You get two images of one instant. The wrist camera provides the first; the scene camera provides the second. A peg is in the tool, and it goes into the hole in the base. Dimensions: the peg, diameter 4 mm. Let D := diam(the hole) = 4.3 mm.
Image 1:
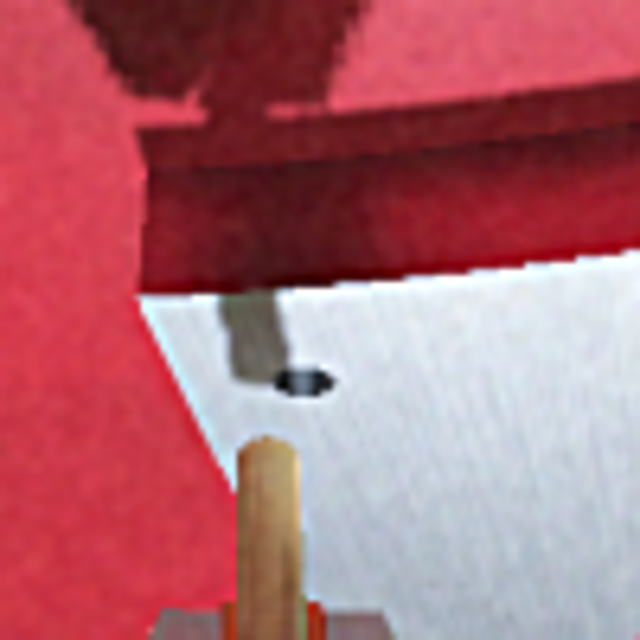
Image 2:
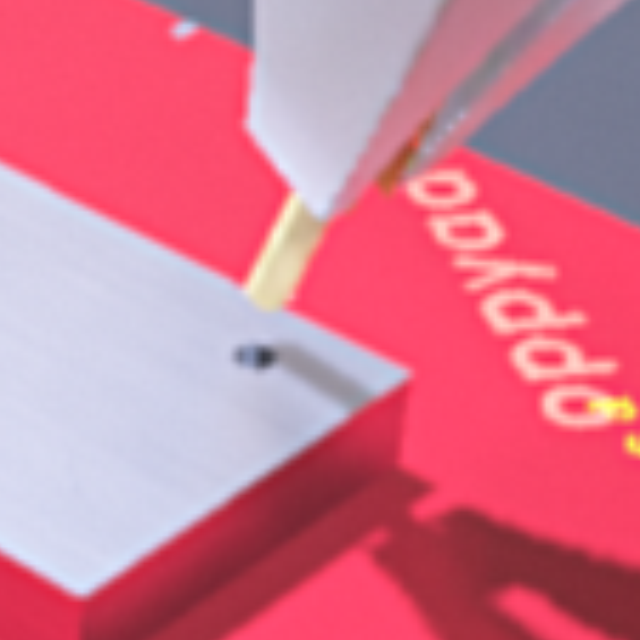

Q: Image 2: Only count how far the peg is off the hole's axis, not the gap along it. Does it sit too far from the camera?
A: Yes.

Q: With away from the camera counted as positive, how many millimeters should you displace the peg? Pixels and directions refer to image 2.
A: -2.8 mm

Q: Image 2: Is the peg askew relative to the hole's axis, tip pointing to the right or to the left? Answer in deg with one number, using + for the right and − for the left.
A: -14.6

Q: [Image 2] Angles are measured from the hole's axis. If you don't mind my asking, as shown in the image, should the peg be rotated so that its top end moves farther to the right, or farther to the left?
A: Its top end should move 14.6° farther to the left.

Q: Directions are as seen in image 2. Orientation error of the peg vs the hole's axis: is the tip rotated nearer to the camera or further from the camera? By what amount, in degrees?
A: 17.4° further

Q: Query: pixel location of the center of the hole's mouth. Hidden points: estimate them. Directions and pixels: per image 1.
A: (303, 382)

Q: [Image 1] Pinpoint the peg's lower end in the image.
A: (268, 458)

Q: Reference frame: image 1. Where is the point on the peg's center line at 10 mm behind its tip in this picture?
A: (270, 555)

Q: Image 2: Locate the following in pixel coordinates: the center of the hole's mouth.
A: (255, 356)

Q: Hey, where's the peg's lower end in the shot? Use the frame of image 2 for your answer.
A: (267, 293)

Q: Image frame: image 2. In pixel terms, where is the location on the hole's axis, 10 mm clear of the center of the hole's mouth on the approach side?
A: (264, 267)

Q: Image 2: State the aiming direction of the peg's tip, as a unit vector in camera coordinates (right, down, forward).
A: [-0.24, 0.52, 0.82]

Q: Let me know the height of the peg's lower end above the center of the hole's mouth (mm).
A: 5.3

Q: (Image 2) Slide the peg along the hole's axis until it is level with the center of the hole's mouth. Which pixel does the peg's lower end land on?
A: (262, 340)

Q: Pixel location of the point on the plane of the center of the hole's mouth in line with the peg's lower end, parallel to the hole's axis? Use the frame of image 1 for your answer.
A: (268, 393)
